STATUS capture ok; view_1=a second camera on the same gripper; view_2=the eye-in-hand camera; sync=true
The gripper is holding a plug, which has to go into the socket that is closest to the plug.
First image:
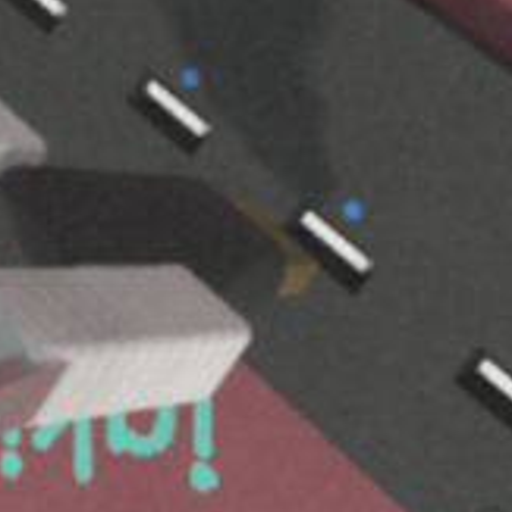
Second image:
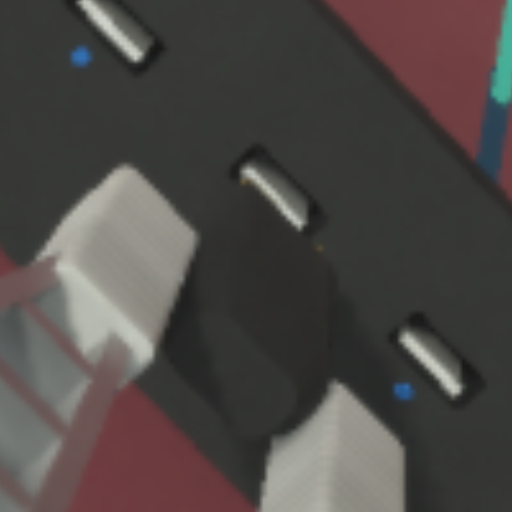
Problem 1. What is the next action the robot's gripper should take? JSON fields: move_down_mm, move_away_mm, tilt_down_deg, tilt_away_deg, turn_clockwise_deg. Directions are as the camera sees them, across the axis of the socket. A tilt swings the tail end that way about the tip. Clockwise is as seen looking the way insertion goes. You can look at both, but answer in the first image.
{"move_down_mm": 0.0, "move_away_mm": 0.0, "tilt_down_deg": 0, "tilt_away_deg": 0, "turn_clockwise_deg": 0}
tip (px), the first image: (271, 246)
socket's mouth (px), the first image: (327, 246)
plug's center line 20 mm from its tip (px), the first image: (179, 246)
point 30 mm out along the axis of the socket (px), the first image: (200, 246)
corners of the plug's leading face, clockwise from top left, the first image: (245, 198), (321, 263), (299, 295), (223, 230)
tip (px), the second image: (270, 226)
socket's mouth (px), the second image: (278, 195)
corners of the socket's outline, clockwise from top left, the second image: (225, 171), (257, 142), (331, 219), (299, 249)
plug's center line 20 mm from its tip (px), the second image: (257, 277)
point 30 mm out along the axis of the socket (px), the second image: (260, 266)
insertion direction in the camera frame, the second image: [0.00, -0.17, 0.99]
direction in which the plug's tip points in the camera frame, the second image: [0.00, -0.17, 0.99]
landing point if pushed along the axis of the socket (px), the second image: (278, 195)
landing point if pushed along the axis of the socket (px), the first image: (327, 246)
